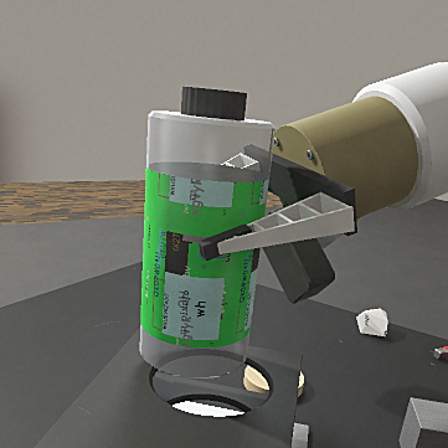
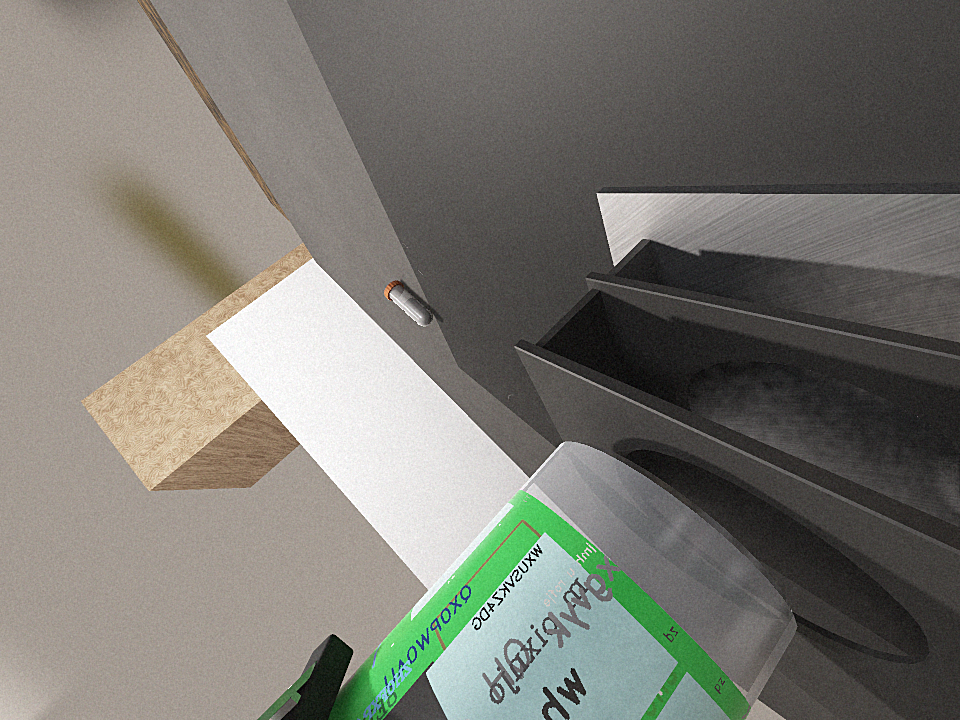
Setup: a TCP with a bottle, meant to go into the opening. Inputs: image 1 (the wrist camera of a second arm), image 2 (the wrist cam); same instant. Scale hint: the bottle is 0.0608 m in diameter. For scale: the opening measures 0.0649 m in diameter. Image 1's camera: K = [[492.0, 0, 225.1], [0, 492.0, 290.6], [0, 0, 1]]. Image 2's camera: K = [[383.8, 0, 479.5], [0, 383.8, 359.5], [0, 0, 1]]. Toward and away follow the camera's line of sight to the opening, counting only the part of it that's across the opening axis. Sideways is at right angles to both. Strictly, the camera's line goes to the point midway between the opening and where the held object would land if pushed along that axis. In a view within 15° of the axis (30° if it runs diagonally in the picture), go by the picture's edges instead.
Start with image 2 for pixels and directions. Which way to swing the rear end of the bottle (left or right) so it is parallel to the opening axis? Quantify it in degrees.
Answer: 0 degrees

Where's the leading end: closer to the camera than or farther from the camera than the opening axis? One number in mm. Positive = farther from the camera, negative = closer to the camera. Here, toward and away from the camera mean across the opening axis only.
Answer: -6.9
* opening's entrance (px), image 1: (211, 378)
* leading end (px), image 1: (193, 352)
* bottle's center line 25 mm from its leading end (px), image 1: (196, 312)
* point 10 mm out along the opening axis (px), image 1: (213, 362)
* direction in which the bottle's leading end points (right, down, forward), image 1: [-0.10, 0.93, 0.36]
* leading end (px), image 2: (657, 522)
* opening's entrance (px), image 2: (734, 548)
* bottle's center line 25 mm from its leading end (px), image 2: (596, 603)
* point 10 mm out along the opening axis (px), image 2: (712, 581)
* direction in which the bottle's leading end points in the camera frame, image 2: [0.70, -0.66, 0.26]
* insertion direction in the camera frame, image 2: [0.70, -0.66, 0.26]
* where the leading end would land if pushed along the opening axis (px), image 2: (676, 497)
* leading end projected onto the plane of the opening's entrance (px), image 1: (192, 365)

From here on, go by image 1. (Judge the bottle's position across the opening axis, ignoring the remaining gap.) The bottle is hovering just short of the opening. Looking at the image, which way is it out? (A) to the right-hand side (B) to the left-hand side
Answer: B

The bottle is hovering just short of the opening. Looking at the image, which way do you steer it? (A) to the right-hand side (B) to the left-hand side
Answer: A
